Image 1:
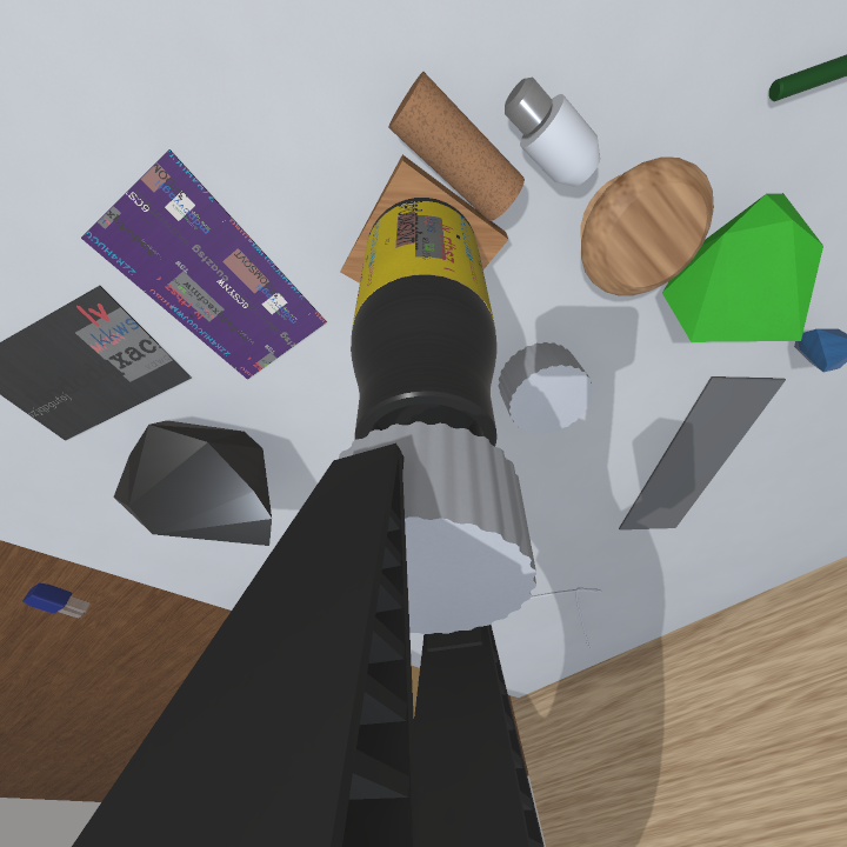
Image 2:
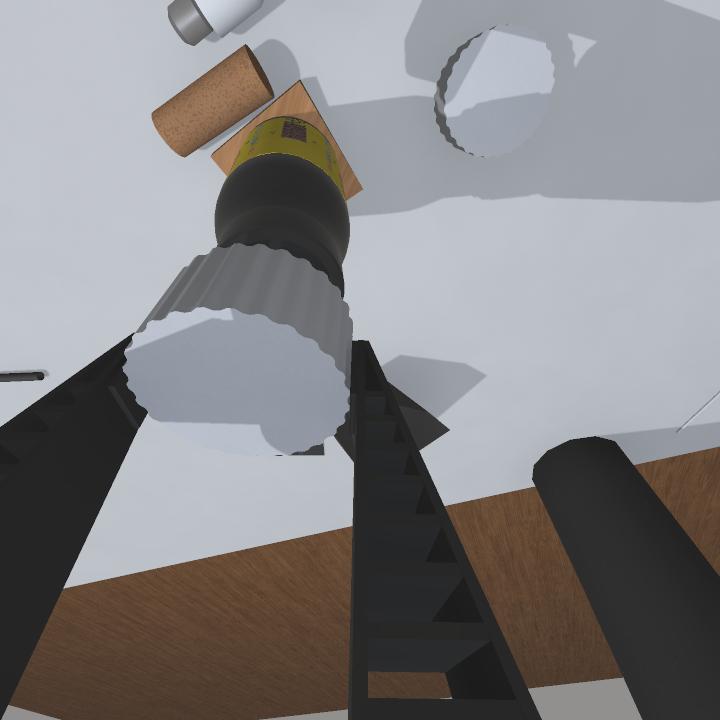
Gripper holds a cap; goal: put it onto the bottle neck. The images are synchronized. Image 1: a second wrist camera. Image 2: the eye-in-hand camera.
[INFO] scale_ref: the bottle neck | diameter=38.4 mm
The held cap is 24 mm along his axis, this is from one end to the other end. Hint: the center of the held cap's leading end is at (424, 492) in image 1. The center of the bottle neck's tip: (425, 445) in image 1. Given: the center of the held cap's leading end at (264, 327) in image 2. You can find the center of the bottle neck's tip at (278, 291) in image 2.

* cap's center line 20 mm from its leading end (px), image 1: (421, 569)
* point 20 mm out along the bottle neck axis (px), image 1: (427, 510)
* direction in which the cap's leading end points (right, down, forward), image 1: [0.03, -0.66, 0.75]
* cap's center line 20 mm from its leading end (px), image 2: (245, 385)
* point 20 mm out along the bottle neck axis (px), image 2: (273, 335)
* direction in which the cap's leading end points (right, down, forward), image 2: [0.01, -0.68, 0.73]
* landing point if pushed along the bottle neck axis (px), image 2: (269, 291)
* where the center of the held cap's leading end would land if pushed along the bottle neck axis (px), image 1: (423, 439)

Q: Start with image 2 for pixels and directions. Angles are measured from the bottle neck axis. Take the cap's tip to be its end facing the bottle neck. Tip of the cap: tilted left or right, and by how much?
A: Right by 7°

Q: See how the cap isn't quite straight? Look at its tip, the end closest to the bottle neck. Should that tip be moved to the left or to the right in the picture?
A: Left

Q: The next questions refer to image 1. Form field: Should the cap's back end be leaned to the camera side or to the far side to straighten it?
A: The back end should be leaned 6° to the far side.

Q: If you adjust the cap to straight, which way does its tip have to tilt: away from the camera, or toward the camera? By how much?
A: Toward the camera, 6 degrees
